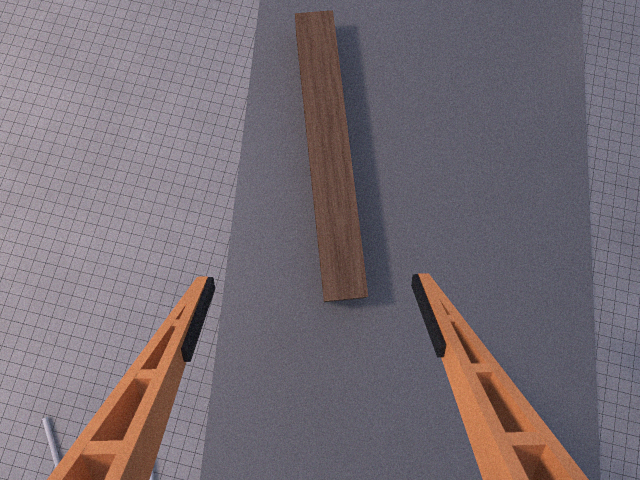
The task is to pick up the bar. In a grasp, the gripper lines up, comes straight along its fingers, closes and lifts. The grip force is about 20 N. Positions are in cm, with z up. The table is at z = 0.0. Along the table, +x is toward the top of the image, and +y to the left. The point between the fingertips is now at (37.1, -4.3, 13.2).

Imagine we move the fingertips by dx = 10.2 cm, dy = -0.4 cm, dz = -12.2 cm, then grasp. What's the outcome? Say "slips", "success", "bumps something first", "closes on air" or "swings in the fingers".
success

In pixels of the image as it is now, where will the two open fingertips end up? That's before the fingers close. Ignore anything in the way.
(267, 154) and (372, 153)

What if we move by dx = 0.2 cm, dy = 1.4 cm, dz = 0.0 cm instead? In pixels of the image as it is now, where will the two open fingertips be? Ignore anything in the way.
(179, 276) and (375, 274)

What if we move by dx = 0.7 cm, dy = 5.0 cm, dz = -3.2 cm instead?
(122, 272) and (287, 270)
